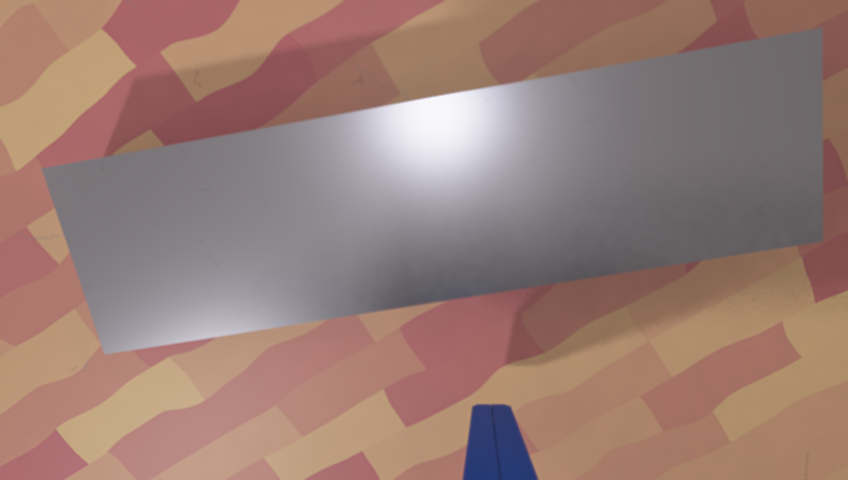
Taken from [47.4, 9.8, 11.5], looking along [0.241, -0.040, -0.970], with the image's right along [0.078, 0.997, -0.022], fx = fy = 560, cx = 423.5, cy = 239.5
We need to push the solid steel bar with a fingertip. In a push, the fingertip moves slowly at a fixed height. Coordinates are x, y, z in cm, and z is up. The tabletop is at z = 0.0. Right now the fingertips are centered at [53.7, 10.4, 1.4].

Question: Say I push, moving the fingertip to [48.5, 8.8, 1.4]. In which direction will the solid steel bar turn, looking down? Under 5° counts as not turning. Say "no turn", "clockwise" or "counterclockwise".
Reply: clockwise

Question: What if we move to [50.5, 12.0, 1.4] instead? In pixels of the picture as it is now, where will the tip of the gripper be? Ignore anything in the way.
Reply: [565, 257]

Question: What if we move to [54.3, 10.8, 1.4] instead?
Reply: [513, 440]
